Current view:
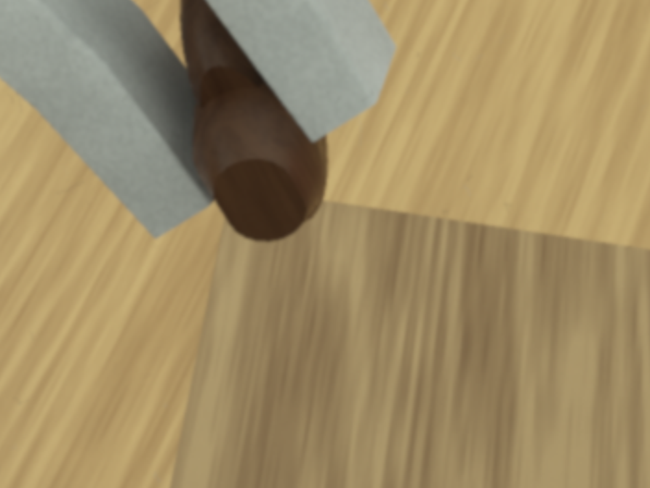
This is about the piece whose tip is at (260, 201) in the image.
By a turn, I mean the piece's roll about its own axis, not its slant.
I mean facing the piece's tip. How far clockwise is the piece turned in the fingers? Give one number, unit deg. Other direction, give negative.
15

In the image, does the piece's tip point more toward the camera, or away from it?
toward
